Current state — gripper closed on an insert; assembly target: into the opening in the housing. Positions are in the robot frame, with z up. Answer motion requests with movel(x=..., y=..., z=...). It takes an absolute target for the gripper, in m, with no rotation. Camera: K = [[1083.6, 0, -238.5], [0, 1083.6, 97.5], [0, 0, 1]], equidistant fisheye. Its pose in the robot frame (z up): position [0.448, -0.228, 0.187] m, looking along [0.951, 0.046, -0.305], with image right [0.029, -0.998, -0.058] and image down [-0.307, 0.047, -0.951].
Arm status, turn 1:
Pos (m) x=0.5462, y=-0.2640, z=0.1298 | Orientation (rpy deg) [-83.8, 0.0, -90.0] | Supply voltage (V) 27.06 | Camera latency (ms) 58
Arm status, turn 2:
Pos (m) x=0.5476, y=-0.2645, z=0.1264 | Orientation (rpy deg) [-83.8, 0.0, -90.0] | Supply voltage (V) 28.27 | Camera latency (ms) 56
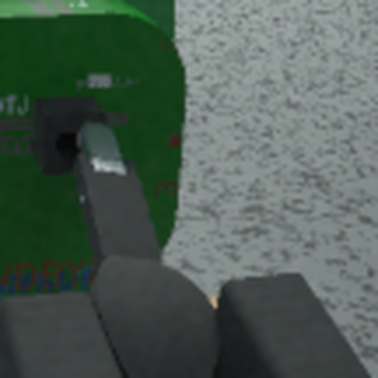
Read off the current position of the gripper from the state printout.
x=0.5476, y=-0.2645, z=0.1264
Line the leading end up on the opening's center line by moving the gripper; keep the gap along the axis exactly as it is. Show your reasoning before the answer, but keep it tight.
Now at x=0.5476, y=-0.2645, z=0.1264
Move by x=0.0000, y=0.0023, z=-0.0027
x: 0.5476 + 0.0000 = 0.5476
y: -0.2645 + 0.0023 = -0.2622
z: 0.1264 - 0.0027 = 0.1237
Answer: movel(x=0.5476, y=-0.2622, z=0.1237)
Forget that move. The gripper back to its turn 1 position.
movel(x=0.5462, y=-0.2640, z=0.1298)
